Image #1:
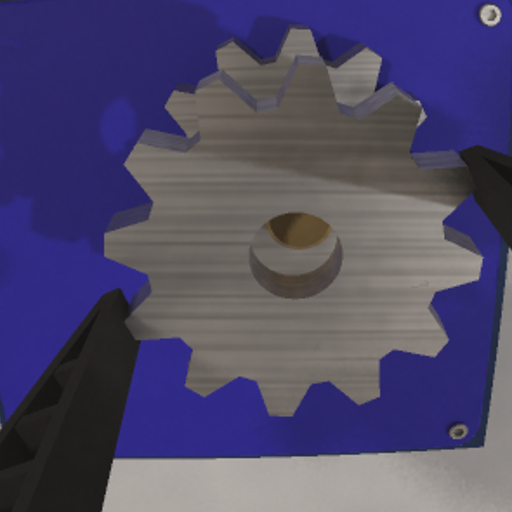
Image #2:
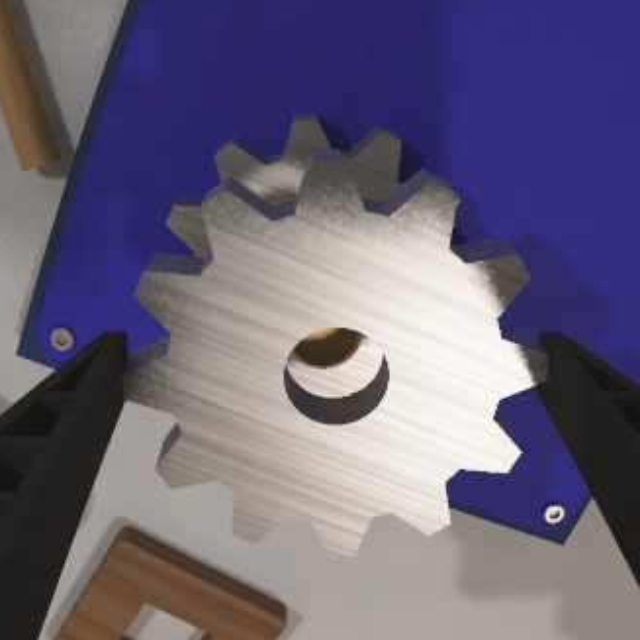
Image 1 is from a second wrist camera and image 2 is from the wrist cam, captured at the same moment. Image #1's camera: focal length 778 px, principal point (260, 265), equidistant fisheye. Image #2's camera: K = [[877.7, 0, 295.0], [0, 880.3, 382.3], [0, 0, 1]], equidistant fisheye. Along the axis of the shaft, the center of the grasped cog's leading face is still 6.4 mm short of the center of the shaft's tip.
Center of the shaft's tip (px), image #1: (300, 218)
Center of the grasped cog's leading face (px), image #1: (293, 235)
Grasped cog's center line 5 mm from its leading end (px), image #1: (294, 248)
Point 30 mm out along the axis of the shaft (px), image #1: (311, 305)
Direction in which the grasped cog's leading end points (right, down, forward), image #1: [0.00, -0.40, 0.92]
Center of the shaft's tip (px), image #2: (322, 333)
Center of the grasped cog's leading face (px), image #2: (333, 352)
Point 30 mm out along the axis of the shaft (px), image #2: (330, 433)
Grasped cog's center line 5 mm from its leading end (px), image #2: (335, 367)
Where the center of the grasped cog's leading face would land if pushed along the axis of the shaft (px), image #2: (331, 335)
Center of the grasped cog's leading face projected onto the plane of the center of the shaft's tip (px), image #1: (291, 220)

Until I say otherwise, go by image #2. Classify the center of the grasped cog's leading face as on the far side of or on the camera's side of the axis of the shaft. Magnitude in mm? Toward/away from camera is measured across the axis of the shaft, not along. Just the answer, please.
0.4 mm to the far side
